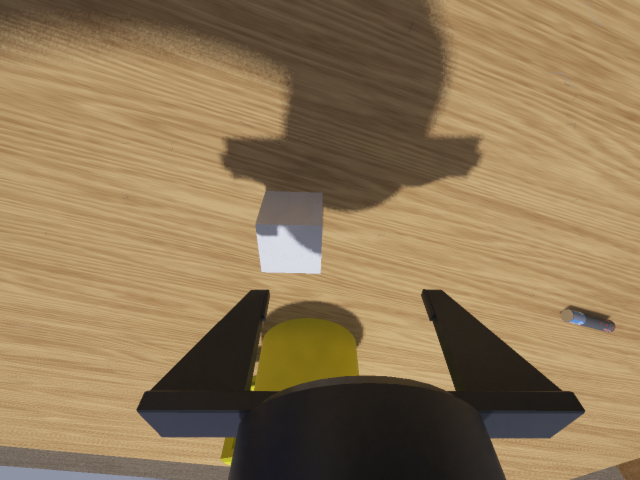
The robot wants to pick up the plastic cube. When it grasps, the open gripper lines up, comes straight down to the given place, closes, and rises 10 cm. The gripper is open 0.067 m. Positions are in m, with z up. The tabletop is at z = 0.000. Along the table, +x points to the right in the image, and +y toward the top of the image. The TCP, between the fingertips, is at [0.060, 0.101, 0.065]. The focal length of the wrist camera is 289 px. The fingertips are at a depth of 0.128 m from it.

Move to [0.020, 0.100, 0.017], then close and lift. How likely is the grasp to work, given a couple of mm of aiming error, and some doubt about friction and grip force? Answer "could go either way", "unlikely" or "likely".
likely

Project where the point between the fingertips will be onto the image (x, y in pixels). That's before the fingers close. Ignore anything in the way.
[270, 228]

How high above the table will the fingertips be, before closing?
0.017 m

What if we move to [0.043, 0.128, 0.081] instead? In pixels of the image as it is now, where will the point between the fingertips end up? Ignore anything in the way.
[303, 275]

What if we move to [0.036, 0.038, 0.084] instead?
[297, 399]

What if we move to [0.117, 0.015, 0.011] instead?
[409, 313]

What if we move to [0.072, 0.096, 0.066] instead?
[372, 301]

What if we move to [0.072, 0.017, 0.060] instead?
[357, 374]

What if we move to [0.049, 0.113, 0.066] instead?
[322, 273]

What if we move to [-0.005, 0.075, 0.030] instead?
[229, 275]
